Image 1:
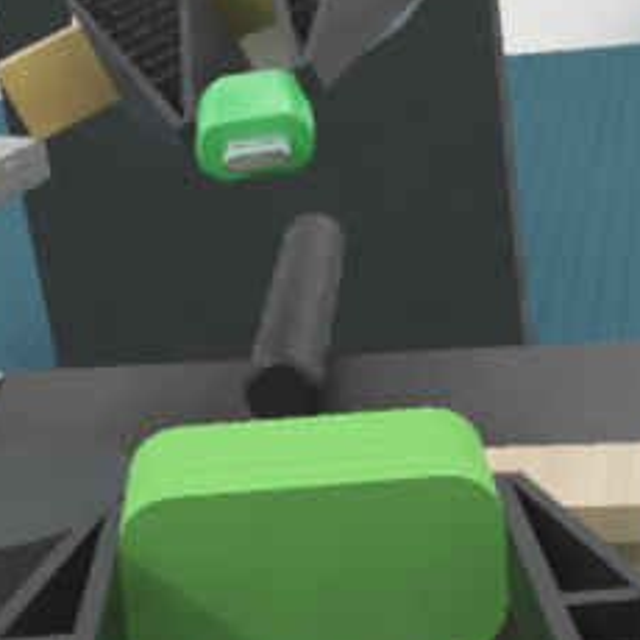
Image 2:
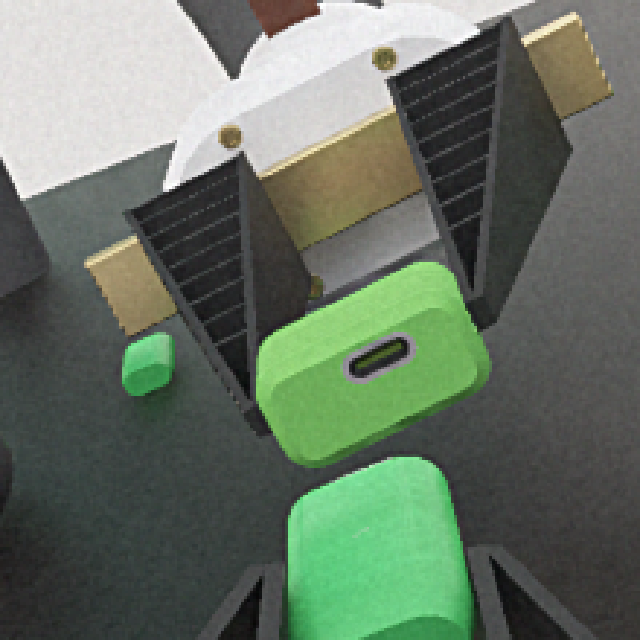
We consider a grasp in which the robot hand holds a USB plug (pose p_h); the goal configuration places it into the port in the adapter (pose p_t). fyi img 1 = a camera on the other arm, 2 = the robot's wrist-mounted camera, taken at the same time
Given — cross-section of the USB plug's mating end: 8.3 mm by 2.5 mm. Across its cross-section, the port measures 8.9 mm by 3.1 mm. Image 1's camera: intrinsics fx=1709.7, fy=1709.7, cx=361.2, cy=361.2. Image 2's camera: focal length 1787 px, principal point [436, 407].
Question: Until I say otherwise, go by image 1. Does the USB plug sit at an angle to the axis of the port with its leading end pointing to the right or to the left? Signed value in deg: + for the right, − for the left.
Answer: 0
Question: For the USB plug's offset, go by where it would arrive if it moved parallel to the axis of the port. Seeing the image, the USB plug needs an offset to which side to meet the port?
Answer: The right
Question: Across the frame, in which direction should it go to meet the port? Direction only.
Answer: right
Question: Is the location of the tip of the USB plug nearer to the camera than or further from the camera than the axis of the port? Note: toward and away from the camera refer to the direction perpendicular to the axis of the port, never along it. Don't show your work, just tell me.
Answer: Nearer
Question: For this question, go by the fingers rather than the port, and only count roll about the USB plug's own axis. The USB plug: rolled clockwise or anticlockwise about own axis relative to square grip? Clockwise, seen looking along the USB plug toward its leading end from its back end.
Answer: Anticlockwise
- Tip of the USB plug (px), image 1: [256, 159]
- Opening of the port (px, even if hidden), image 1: [279, 465]
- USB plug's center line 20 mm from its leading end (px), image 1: [254, 124]
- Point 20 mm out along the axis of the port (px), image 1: [276, 383]
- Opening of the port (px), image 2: [379, 357]
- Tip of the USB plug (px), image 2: [365, 480]
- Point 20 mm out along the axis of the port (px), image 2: [386, 409]
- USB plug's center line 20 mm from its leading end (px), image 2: [375, 569]
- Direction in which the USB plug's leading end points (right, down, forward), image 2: [-0.08, -0.34, 0.94]
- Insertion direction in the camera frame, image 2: [-0.07, -0.34, 0.94]
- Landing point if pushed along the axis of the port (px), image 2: [347, 284]
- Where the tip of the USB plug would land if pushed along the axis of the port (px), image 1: [259, 348]
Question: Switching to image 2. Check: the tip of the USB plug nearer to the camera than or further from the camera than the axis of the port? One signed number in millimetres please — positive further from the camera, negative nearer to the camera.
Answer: -10.6
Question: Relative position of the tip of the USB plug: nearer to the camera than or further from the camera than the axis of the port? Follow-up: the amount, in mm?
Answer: Nearer, 10.6 mm
